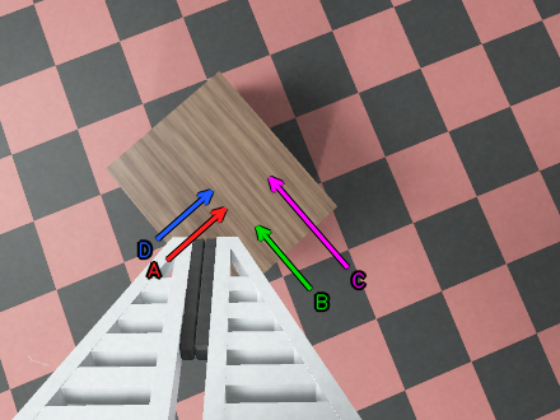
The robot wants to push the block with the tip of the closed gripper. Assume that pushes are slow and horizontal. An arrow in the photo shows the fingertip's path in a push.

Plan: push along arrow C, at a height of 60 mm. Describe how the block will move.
It slides, and turns counterclockwise by about 15° (seen from above).
